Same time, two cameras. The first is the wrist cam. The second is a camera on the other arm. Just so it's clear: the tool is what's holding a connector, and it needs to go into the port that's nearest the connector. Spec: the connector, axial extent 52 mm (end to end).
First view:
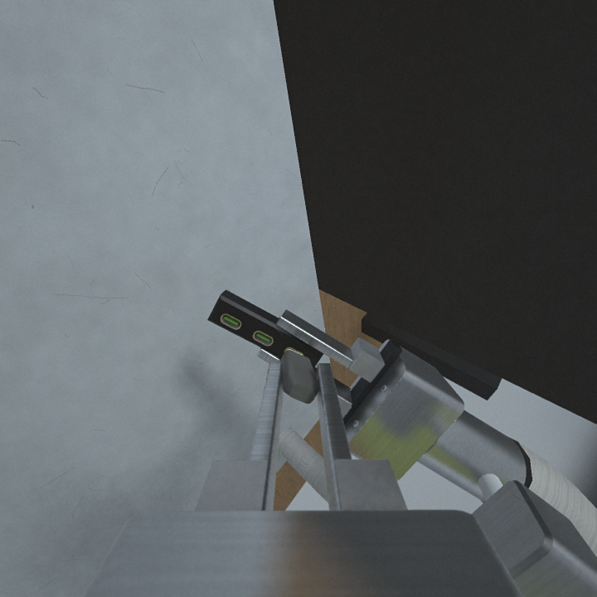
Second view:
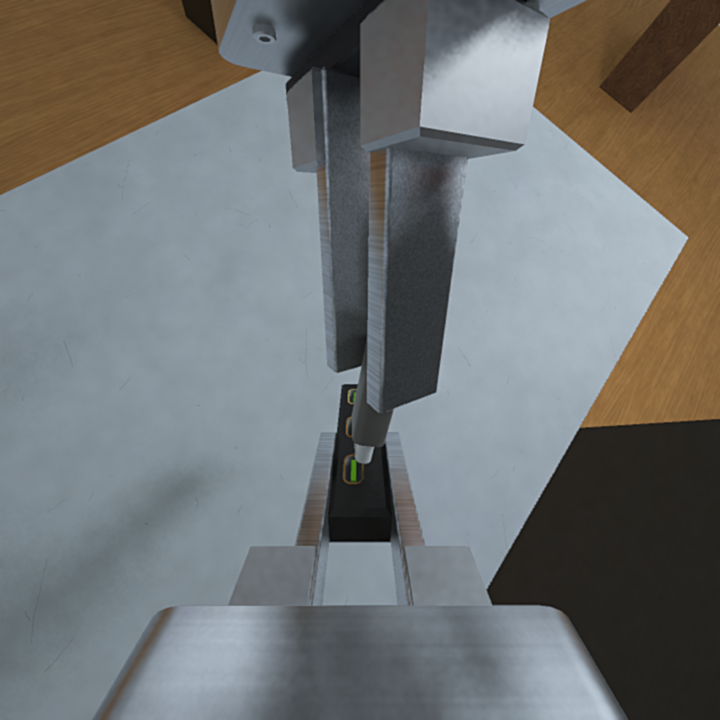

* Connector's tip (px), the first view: (293, 355)
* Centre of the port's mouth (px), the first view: (294, 354)
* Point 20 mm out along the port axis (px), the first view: (293, 369)
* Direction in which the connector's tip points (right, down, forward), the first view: [-0.10, -0.16, 0.98]
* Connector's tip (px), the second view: (362, 450)
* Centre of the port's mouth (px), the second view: (353, 468)
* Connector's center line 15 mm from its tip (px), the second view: (369, 421)
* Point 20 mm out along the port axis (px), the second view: (353, 428)
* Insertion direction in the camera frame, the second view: [0.00, 0.90, 0.44]
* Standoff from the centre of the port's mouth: 7.5 mm
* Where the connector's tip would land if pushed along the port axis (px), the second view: (362, 464)
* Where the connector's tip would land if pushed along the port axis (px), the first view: (294, 349)
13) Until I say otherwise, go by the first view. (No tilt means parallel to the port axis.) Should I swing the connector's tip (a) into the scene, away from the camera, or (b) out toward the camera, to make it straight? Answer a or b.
b
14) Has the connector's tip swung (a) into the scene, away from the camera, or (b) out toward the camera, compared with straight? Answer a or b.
a
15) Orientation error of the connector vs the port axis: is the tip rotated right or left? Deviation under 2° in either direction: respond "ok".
Left
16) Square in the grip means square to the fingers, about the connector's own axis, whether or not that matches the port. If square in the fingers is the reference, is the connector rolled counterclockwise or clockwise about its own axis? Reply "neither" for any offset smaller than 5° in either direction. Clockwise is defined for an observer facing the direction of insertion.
Clockwise
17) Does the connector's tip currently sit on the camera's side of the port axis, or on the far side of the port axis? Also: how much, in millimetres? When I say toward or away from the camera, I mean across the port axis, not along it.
Camera's side, 3.9 mm
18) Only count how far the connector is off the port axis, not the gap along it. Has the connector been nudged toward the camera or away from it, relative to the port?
Toward it
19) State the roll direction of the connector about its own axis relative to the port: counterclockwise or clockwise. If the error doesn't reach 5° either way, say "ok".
ok
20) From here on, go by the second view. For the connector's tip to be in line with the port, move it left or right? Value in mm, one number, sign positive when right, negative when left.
-3.5
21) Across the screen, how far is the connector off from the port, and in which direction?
3.5 mm to the right
